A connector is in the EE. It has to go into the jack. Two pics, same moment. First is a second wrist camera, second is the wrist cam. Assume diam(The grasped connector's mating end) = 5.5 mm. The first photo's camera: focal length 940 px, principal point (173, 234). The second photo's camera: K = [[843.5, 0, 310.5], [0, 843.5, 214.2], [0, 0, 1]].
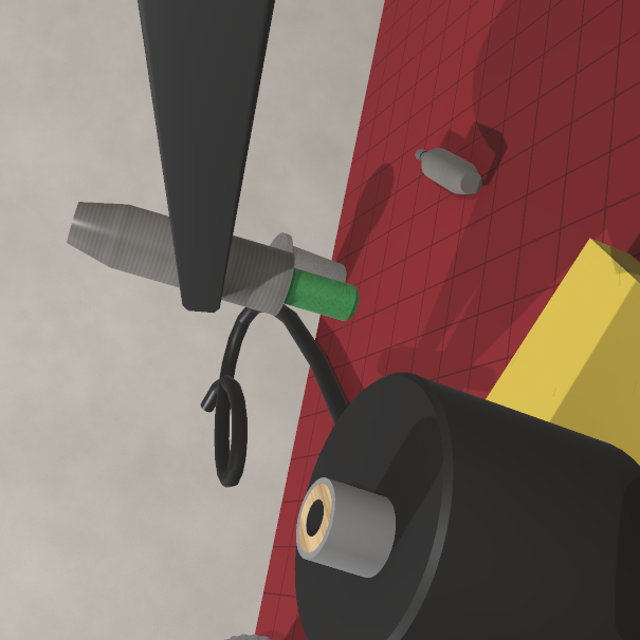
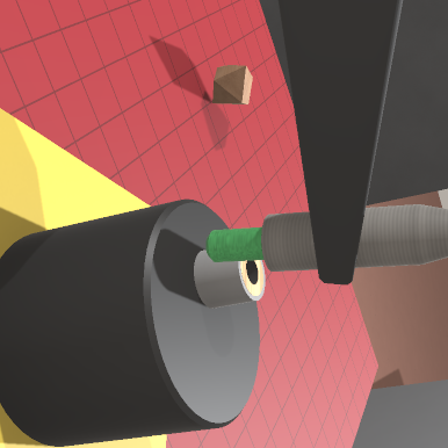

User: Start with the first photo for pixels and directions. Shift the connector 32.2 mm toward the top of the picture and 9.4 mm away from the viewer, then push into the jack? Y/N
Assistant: No. That move goes the wrong way. Tilt the connector's back end 3° toward the top of the picture and 8° toward the viewer, pivoting on its tip. Move the connector 32.2 mm toward the bottom of the picture and 9.4 mm away from the viewer. Then slide it straight in.
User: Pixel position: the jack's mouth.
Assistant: (315, 517)
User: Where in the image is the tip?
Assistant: (354, 304)
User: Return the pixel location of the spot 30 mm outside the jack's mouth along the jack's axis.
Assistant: (135, 461)
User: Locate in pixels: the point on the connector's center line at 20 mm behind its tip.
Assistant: (225, 267)
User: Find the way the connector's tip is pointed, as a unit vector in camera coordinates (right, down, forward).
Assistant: [0.96, 0.28, 0.07]
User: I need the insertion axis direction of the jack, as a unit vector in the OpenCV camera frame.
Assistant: [0.92, 0.34, 0.19]
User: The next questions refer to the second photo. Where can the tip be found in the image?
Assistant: (210, 246)
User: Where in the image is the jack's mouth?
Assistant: (252, 271)
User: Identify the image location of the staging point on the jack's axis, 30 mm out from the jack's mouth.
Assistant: (388, 245)
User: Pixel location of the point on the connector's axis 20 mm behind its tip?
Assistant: (323, 240)
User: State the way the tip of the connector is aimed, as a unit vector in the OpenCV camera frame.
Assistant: [-0.96, 0.06, 0.28]
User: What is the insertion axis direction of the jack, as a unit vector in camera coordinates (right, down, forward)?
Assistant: [-0.92, 0.19, 0.34]
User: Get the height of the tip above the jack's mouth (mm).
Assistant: 8.2 mm
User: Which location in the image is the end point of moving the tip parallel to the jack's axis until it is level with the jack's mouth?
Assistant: (168, 254)
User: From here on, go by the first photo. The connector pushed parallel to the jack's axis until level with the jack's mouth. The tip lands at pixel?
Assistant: (403, 322)
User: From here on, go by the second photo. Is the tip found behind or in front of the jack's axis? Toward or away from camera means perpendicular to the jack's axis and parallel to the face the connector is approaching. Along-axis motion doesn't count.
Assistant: in front
